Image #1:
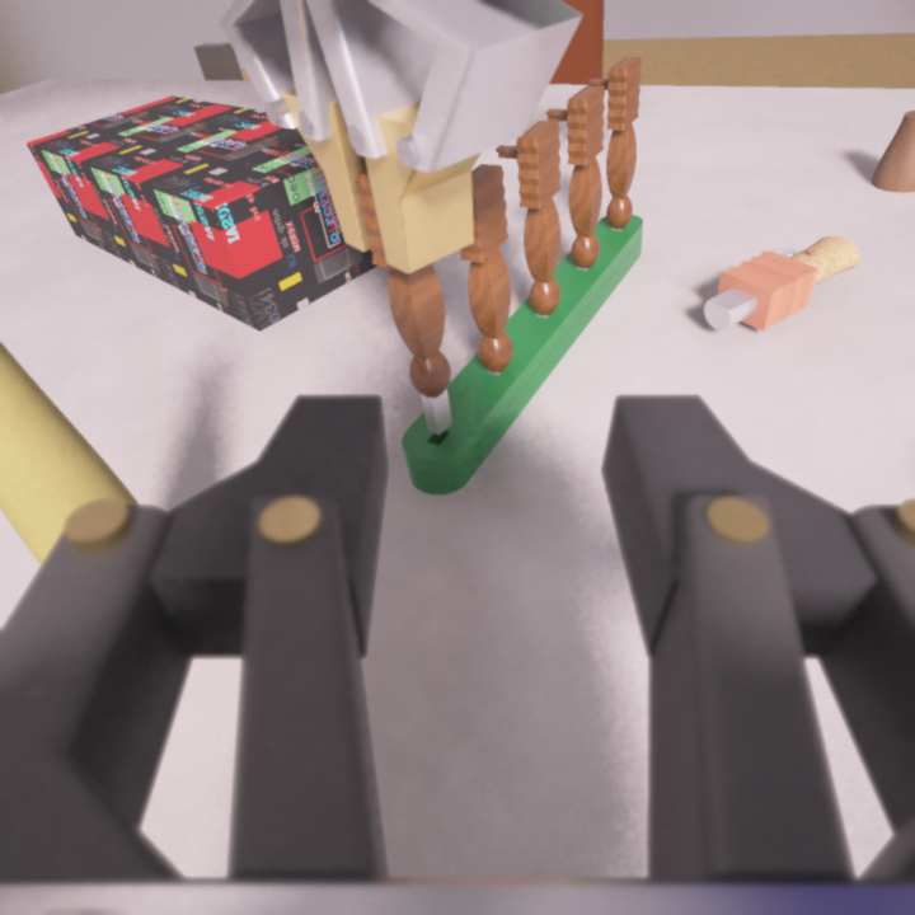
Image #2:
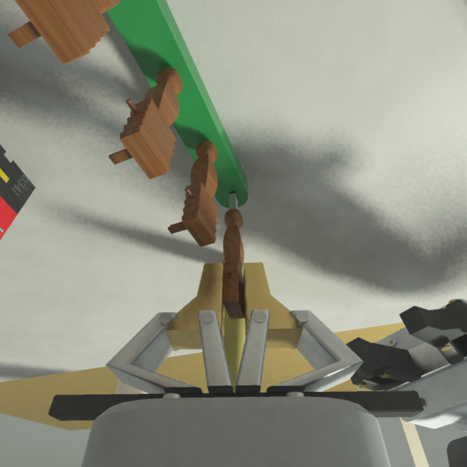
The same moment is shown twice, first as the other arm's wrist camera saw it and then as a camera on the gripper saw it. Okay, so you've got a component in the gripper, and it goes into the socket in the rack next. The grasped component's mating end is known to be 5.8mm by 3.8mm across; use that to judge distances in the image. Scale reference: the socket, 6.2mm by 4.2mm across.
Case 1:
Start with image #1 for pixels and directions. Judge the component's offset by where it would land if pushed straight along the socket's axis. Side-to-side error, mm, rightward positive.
1.0 mm
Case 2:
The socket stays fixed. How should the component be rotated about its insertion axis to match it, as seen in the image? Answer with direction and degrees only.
counterclockwise 10 degrees
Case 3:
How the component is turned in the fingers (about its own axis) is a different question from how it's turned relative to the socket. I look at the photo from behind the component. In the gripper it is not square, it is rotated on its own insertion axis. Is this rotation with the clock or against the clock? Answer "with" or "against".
against
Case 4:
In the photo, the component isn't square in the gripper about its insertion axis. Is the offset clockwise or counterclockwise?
Counterclockwise
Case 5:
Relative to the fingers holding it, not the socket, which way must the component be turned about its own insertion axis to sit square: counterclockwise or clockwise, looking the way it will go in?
Clockwise
